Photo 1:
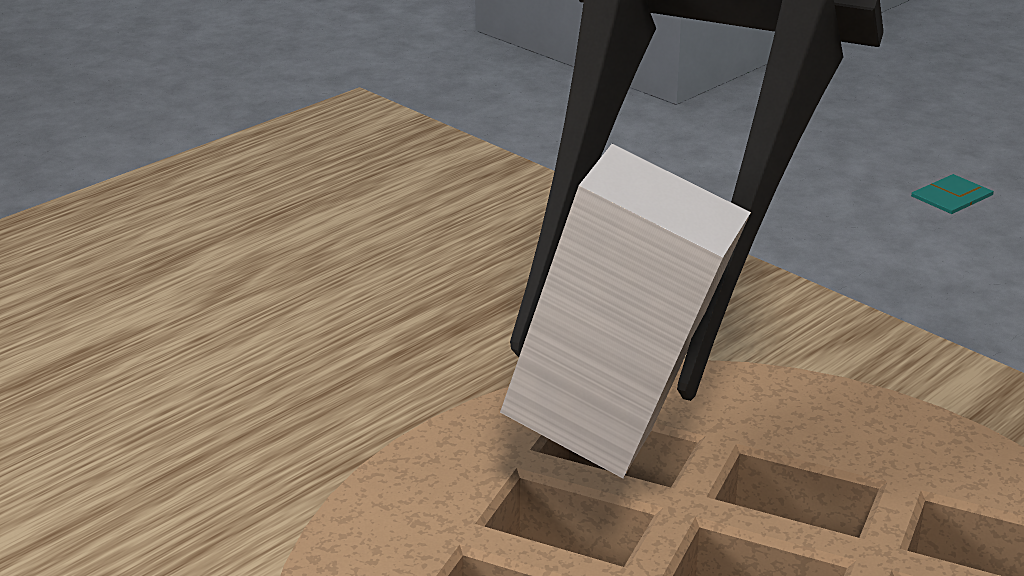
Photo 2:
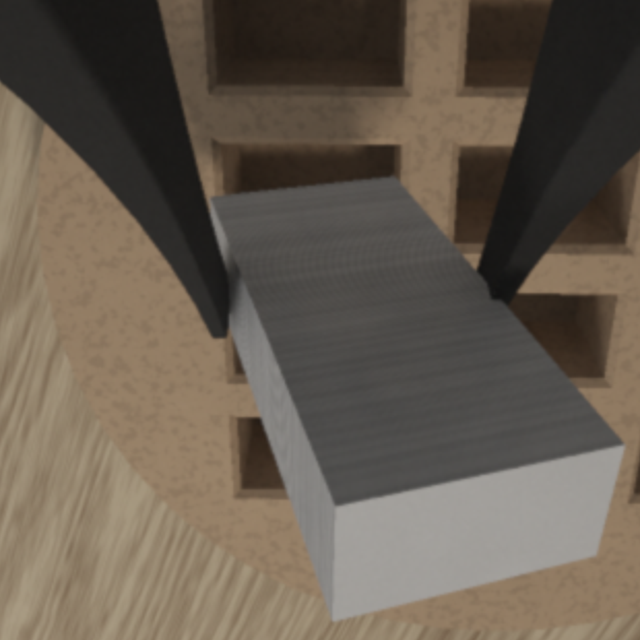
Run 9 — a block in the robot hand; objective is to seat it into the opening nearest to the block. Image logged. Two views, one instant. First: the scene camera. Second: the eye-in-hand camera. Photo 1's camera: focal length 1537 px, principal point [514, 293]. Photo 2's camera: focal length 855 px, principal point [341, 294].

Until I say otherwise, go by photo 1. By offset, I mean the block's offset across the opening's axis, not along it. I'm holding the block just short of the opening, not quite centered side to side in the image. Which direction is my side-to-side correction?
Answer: Leftward.
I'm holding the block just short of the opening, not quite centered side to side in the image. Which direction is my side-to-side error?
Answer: Rightward.
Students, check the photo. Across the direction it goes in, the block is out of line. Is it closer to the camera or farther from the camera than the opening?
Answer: Farther
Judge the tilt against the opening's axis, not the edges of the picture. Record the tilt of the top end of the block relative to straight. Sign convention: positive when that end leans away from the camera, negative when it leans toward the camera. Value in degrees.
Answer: -13°
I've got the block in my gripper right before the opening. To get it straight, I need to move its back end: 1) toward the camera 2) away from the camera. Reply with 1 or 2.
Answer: 2
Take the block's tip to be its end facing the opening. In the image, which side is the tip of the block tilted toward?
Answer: Left
